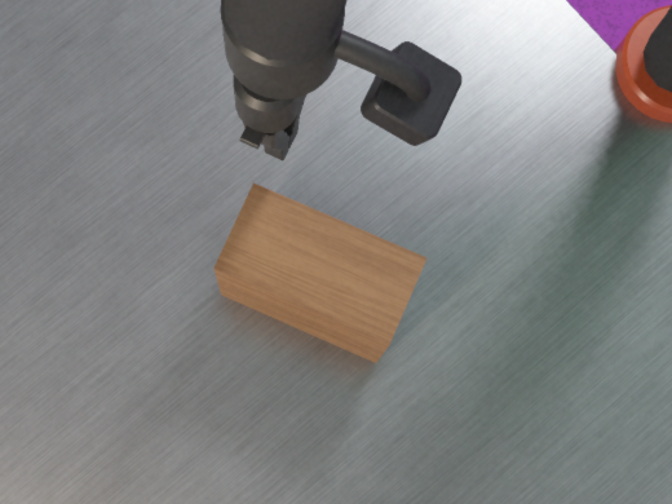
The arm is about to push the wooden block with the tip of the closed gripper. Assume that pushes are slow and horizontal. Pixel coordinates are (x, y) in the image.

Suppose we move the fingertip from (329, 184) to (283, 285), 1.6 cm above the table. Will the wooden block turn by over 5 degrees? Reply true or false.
true
